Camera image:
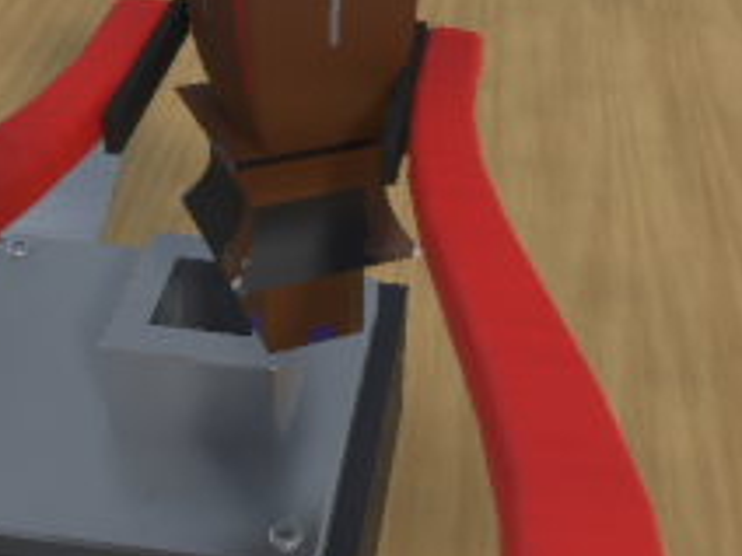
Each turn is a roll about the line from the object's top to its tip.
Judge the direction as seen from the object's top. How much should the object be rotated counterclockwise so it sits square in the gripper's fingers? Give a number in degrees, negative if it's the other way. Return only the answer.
-31

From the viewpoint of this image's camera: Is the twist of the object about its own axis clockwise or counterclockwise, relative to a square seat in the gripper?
counterclockwise

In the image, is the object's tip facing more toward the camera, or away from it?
away
